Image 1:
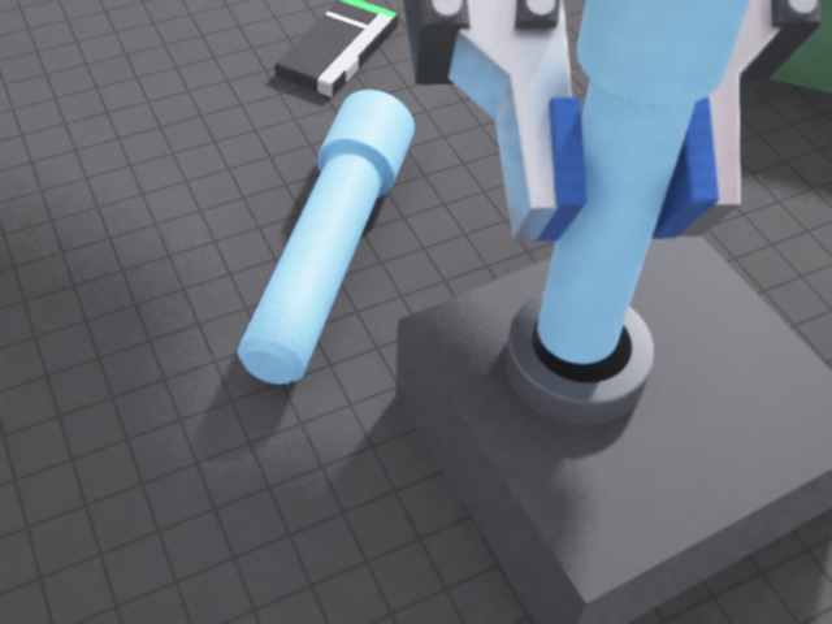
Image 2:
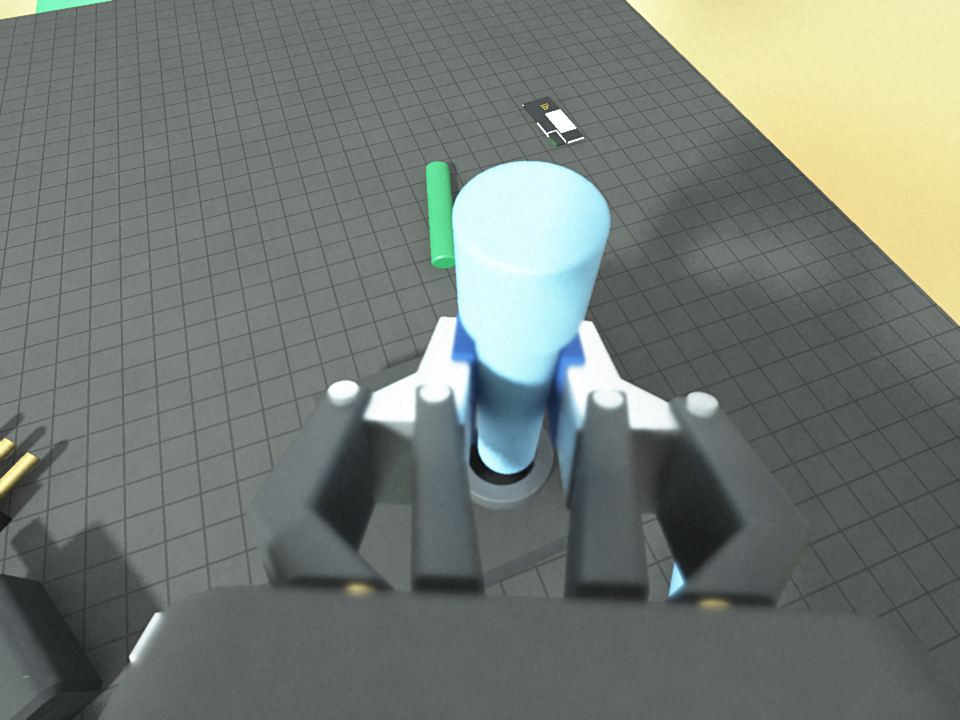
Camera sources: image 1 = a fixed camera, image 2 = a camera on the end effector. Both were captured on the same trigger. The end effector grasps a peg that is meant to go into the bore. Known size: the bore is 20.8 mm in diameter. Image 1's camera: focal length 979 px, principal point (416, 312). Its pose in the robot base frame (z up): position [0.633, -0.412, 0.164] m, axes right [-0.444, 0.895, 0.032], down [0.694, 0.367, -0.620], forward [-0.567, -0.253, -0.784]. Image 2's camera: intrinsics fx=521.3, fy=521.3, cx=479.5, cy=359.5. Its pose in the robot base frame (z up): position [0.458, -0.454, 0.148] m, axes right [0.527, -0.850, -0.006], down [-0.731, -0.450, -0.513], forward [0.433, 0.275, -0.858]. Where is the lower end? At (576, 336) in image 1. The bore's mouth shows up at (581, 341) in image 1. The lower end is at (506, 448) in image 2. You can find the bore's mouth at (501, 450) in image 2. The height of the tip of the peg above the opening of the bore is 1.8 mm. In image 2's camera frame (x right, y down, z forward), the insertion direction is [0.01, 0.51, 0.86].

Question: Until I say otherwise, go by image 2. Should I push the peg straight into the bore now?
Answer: Yes. It's lined up and straight, so push it straight in.
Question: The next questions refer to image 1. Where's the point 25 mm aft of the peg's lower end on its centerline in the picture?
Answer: (598, 254)
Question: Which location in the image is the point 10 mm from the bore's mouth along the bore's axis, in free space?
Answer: (590, 311)
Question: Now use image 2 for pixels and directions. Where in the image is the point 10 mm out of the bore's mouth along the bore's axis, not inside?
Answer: (502, 437)
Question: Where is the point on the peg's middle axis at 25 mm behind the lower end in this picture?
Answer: (510, 411)
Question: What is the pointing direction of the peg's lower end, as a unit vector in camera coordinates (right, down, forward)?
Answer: [0.01, 0.51, 0.86]
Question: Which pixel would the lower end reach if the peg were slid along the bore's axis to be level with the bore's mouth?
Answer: (506, 450)
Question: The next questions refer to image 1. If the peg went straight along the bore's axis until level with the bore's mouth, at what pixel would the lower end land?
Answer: (574, 341)
